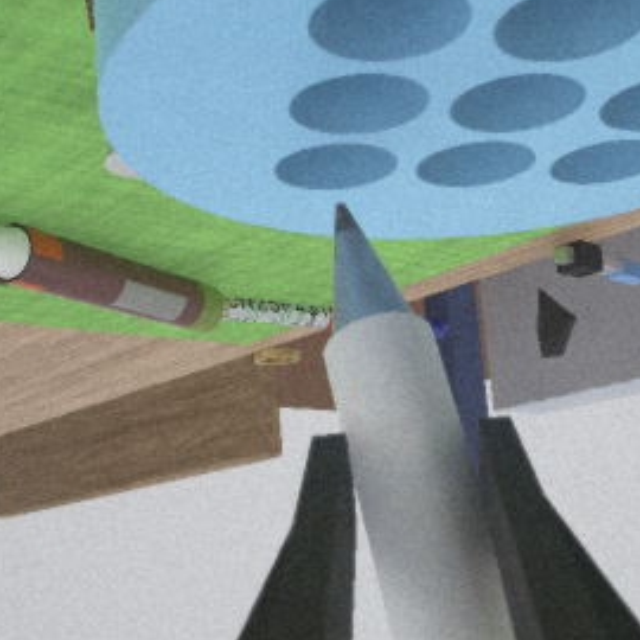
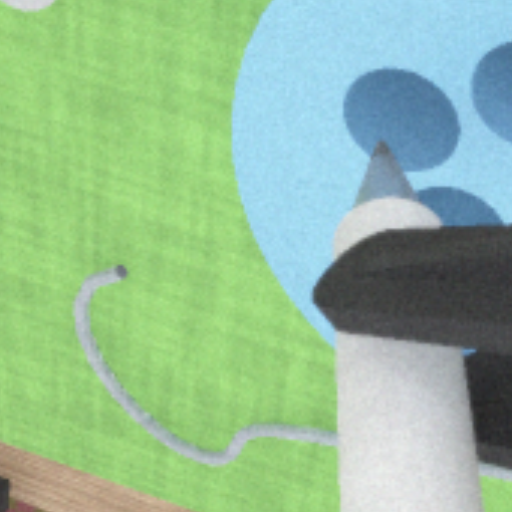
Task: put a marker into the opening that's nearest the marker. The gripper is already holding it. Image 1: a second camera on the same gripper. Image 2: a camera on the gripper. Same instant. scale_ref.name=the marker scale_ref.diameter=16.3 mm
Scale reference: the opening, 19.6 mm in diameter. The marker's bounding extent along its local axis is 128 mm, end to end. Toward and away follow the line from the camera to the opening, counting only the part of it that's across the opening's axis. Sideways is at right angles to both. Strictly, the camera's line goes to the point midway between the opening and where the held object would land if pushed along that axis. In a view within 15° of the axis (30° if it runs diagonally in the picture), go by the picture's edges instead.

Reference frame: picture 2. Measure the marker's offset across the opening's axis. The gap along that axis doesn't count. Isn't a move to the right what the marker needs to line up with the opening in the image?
Yes
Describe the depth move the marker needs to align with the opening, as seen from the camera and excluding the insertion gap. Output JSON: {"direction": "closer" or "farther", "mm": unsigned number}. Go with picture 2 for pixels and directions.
{"direction": "closer", "mm": 1.5}
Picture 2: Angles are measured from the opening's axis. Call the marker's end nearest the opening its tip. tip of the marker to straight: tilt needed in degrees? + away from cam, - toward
-12.4°
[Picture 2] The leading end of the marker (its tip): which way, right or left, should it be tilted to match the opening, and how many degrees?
Right, 17.4°
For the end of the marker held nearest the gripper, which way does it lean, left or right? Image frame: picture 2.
right
